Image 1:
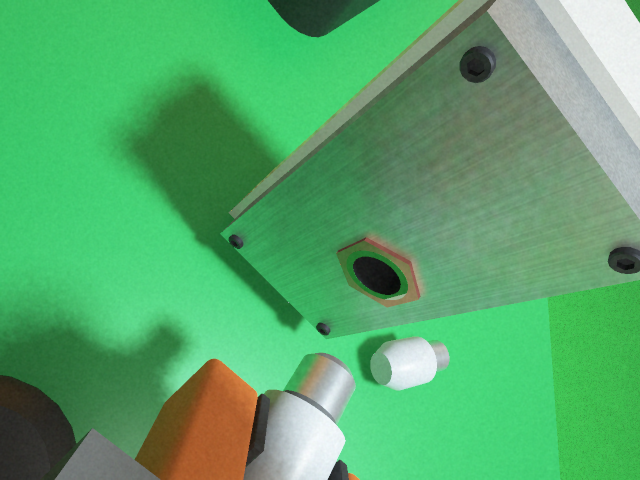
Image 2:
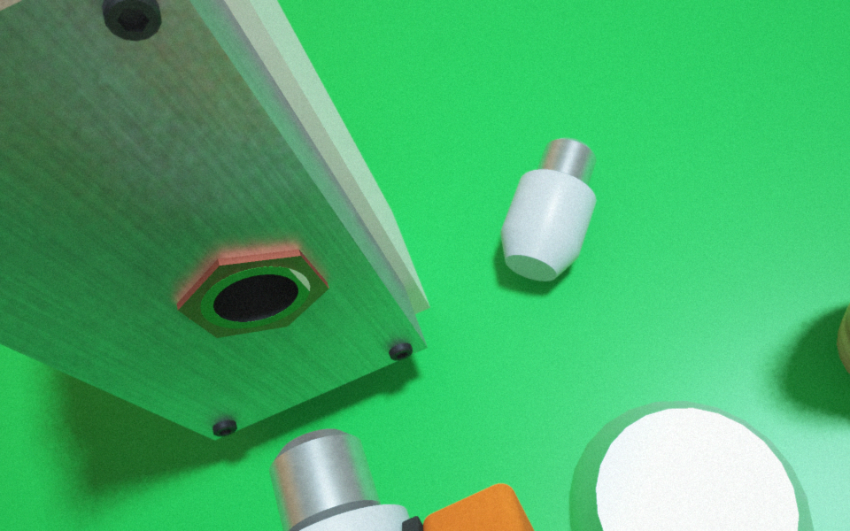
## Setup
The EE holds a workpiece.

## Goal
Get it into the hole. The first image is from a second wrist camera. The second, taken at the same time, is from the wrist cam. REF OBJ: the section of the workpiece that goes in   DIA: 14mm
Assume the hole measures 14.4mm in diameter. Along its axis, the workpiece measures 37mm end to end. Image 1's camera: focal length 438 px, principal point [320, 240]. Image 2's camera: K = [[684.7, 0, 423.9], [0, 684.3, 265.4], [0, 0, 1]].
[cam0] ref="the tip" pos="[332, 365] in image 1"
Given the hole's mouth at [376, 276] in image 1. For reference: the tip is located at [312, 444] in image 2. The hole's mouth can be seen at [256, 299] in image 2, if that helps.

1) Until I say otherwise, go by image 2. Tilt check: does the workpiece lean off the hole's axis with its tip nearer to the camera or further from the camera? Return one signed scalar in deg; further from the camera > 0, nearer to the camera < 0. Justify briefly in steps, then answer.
Tip at [312, 444]
10 mm back along its center line: [330, 509]
If it were straight, that would be at [329, 510]
The difference has a component of 0.7 px nearer to the camera
At about 1.82 px/mm, that's 0.7 / 1.82 = 0.4 mm
Its tail end leans asin(0.4 / 10) = 2° that way, so its tip points further from the camera
Final answer: 2
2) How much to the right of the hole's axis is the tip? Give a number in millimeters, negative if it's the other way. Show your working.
Tip at [312, 444], hole at [256, 299]
Gap along the axis ≈ 27.9 mm
Pushed straight in, it lands at [272, 292]
Its miss has a component of 17.1 px to the right
Scale that way ≈ 6.03 px/mm
Offset = 17.1 / 6.03 = 2.8 mm
Final answer: 2.8
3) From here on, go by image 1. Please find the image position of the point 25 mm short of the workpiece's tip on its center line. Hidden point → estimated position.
[276, 466]
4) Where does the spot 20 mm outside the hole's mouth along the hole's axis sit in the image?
[340, 332]
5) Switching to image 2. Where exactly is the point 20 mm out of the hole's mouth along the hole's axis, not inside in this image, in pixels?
[282, 404]
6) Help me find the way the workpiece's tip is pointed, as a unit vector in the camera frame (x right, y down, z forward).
[-0.34, -0.78, 0.53]
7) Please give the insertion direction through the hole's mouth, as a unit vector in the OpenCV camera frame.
[-0.33, -0.80, 0.50]
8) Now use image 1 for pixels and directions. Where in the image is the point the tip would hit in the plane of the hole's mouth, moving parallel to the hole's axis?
[383, 283]
